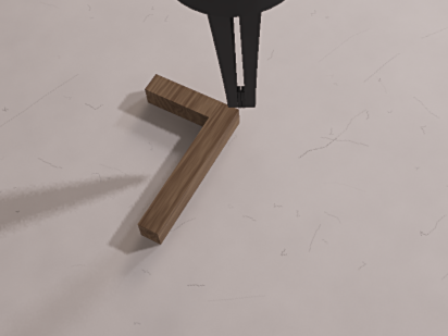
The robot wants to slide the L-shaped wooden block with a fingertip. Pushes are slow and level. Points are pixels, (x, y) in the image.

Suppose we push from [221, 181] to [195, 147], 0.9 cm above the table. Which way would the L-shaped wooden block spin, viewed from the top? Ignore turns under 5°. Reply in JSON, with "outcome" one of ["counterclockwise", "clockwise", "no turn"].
{"outcome": "no turn"}
